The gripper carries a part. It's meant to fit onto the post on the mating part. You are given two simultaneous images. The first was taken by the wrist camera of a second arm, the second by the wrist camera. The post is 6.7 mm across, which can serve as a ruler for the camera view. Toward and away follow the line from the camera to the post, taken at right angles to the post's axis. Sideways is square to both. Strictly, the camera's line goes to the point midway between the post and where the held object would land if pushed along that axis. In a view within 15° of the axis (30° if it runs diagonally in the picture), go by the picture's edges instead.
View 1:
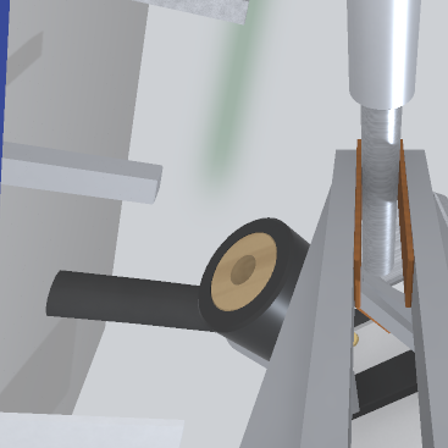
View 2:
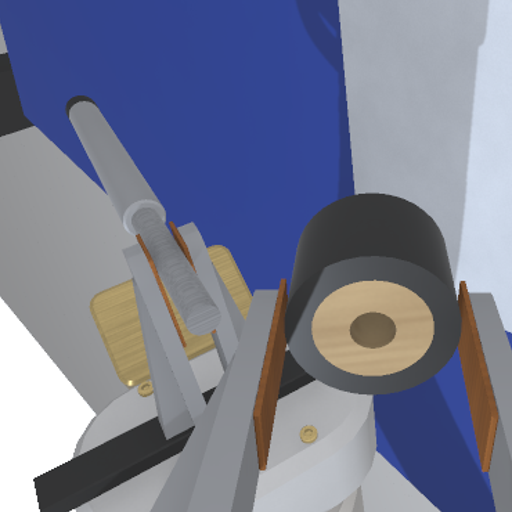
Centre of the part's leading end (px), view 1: (243, 269)
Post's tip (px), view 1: (378, 262)
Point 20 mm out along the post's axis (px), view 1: (377, 312)
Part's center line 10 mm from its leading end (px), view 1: (269, 287)
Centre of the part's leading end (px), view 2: (371, 257)
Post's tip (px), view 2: (203, 320)
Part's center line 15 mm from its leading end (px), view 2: (372, 306)
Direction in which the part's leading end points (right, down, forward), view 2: [0.00, -0.51, 0.86]
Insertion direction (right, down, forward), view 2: [-0.51, -0.43, 0.74]
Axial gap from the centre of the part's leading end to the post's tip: 11.5 mm
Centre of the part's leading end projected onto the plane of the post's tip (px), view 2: (342, 231)
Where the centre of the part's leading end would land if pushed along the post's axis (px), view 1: (235, 239)

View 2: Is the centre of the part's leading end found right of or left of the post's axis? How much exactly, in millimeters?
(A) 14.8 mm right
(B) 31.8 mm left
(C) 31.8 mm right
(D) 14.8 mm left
C

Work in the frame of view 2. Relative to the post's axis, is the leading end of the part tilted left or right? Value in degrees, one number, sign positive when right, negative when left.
27.1

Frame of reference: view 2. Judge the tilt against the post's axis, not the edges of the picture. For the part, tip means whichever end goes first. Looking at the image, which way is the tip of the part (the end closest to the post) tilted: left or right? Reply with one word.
right
